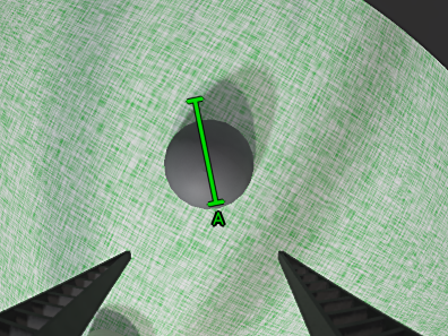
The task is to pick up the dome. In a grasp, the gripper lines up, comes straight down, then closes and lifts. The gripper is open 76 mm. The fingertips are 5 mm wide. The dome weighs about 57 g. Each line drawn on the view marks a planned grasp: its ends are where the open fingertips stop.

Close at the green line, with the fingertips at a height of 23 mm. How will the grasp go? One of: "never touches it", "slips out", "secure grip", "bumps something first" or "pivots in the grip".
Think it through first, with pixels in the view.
Open fingertips: (194, 100) and (216, 203)
Way in: a finger hits the dome at (216, 203).
Answer: bumps something first
